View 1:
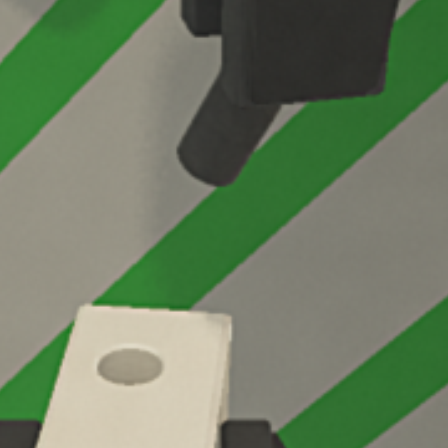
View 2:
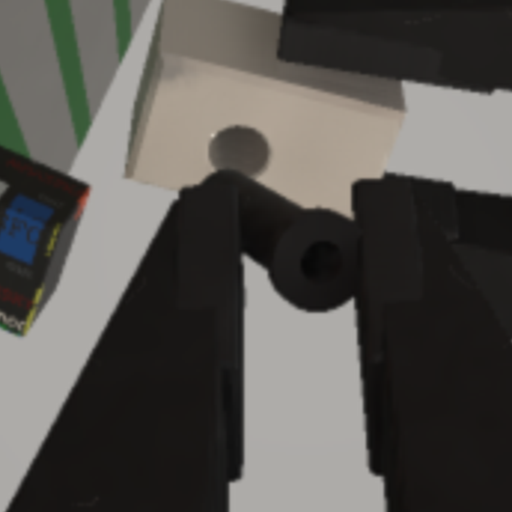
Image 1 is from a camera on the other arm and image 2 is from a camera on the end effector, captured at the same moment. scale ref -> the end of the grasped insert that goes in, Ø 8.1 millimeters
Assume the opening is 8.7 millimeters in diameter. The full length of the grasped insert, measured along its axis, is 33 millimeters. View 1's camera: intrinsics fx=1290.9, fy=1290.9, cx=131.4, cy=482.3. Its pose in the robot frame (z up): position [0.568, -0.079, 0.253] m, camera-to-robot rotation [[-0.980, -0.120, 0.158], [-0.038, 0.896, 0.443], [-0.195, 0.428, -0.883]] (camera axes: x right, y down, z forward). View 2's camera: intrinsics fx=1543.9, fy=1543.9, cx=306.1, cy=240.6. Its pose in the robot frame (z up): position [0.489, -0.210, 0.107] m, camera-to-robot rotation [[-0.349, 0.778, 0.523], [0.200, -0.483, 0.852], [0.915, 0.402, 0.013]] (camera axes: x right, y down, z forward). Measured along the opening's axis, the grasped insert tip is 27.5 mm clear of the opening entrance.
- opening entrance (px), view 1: [130, 364]
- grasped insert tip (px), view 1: [208, 160]
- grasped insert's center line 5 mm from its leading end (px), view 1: [226, 130]
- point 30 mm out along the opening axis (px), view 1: [127, 152]
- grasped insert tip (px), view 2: [225, 200]
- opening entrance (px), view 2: [238, 153]
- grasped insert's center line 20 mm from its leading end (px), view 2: [279, 235]
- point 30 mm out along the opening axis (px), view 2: [236, 276]
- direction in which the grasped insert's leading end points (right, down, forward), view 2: [-0.35, -0.22, 0.91]
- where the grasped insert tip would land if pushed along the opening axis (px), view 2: [228, 92]
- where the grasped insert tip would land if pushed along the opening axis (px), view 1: [202, 352]

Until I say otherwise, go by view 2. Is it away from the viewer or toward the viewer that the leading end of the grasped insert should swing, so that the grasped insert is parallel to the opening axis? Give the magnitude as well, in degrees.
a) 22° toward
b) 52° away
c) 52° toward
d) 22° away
a

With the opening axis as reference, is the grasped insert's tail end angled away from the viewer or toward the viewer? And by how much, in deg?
toward, 22°

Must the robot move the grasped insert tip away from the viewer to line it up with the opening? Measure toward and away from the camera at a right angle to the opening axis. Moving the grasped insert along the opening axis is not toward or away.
yes

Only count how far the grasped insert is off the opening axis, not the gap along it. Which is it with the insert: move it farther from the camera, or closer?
Move it farther from the camera, 10 mm.

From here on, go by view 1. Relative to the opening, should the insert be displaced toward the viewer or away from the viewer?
Toward the viewer

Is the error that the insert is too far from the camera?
Yes

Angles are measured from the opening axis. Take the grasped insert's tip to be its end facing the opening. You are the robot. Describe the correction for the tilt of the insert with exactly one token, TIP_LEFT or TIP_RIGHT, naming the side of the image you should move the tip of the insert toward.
TIP_RIGHT

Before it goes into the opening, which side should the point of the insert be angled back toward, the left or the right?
It should be angled back toward the right.

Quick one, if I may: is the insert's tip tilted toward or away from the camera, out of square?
Away

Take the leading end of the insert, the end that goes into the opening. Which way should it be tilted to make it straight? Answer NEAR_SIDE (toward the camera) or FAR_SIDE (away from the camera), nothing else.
NEAR_SIDE
